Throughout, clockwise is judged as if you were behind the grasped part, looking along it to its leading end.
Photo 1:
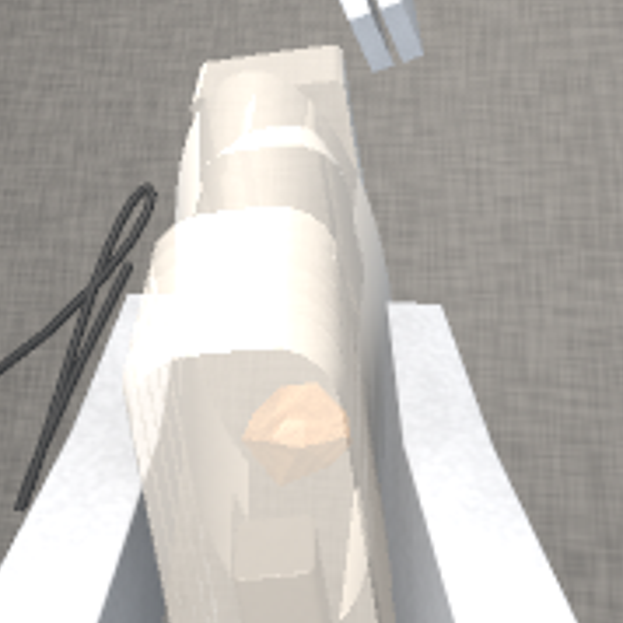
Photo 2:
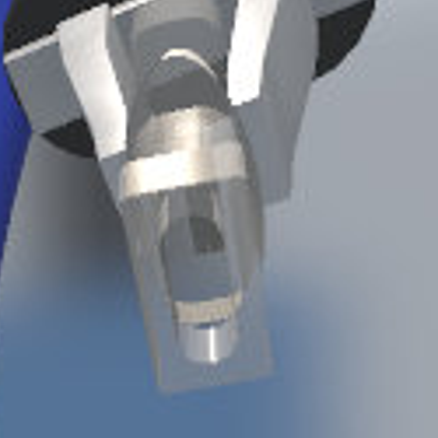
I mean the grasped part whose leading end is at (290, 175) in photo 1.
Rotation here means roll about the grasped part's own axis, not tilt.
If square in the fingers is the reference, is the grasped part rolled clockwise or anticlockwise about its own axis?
anticlockwise
